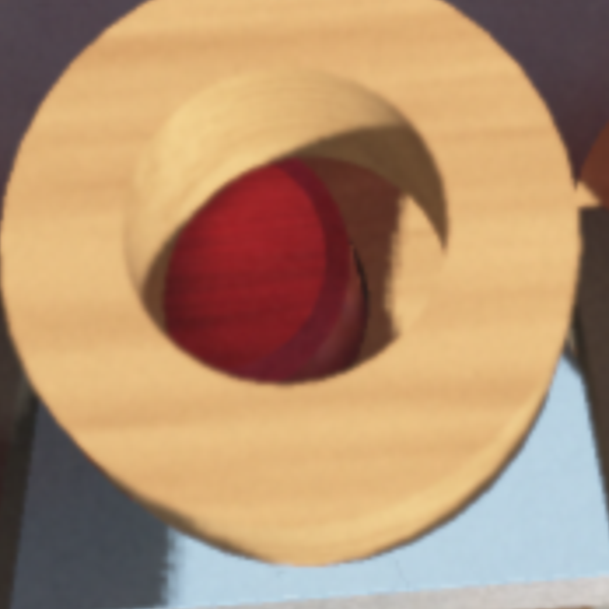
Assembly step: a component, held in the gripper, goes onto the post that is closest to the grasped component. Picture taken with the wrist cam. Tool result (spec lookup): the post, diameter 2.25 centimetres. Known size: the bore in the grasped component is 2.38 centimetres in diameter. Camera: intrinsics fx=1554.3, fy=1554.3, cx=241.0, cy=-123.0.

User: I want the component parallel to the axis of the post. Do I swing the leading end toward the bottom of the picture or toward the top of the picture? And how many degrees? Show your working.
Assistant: Leading end at (305, 292)
10 mm back along its center line: (294, 254)
If it were straight, that would be at (294, 268)
The difference has a component of 13.7 px toward the top of the picture
At about 13.16 px/mm, that's 13.7 / 13.16 = 1.0 mm
Its rear end leans asin(1.0 / 10) = 6° that way, so its leading end points toward the bottom of the picture
Final answer: Up, 6°

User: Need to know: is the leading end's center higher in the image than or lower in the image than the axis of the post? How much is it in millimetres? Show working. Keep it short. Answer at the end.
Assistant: Leading end at (305, 292), post at (217, 256)
Gap along the axis ≈ 2.3 mm
Pushed straight on, it lands at (307, 297)
Its miss has a component of 42.7 px toward the bottom of the picture
Scale that way ≈ 12.01 px/mm
Offset = 42.7 / 12.01 = 3.6 mm
Final answer: Lower, 3.6 mm
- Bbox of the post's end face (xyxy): [111, 151, 325, 369]
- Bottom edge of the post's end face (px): (216, 369)
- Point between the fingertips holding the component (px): (300, 241)
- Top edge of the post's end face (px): (218, 151)
